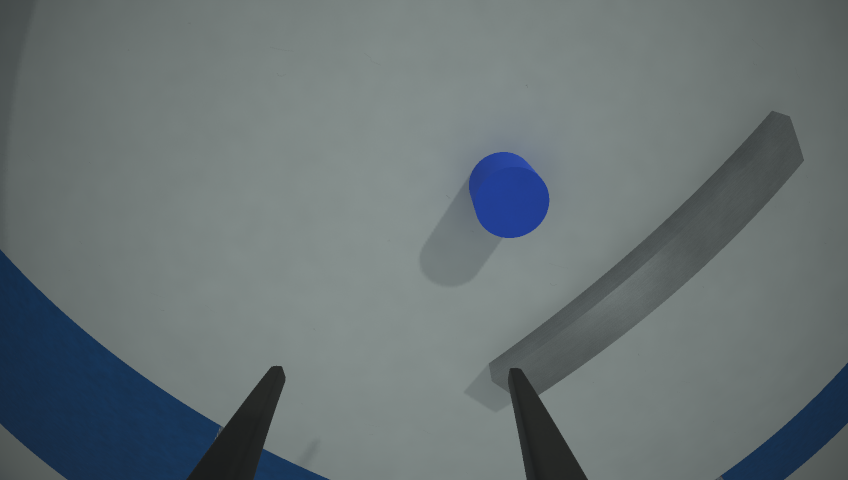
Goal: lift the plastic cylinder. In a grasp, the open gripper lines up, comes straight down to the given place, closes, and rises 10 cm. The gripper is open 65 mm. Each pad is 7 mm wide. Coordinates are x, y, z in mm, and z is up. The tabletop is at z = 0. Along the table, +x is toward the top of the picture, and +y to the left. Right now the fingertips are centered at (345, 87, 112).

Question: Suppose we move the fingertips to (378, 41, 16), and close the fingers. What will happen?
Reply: It slips out as the fingers close.

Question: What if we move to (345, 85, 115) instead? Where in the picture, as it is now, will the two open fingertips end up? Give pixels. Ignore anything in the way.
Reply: (286, 380) and (516, 381)

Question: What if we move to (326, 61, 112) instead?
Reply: (376, 416) and (578, 407)

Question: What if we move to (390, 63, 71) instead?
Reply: (369, 177) and (570, 177)

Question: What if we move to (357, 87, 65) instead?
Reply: (314, 258) and (490, 256)
